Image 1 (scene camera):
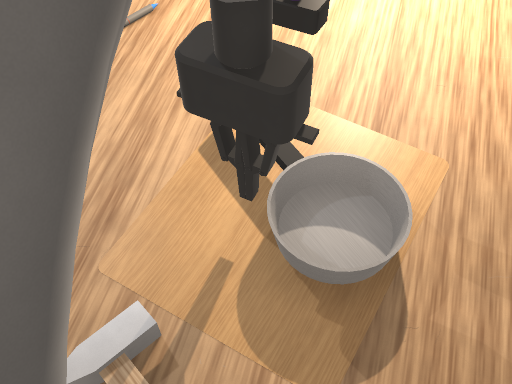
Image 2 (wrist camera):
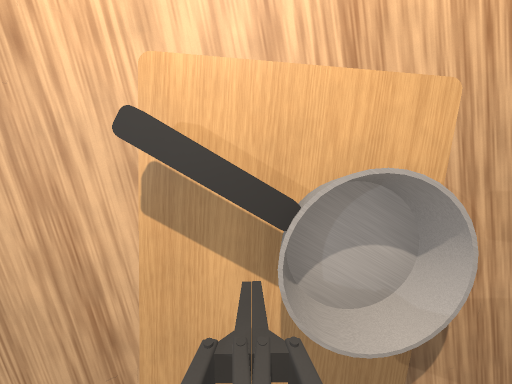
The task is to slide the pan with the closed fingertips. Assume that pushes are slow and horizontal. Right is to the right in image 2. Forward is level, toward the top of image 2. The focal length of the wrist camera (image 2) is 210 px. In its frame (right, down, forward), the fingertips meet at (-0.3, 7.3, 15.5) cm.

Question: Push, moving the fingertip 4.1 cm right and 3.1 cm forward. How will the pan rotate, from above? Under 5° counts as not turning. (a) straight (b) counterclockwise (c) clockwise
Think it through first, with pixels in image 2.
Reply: The push goes from (251, 291) to (308, 251).
In image 2, it goes mostly right.
The center of mass is at (348, 246). Projected to the push's height, it's at (361, 257).
The push's line passes above the center of mass.
Pushing right, above the center of mass, turns it clockwise.
Answer: c

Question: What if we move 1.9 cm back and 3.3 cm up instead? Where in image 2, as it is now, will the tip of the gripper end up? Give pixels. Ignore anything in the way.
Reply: (251, 354)

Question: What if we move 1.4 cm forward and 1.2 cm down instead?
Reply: (251, 266)
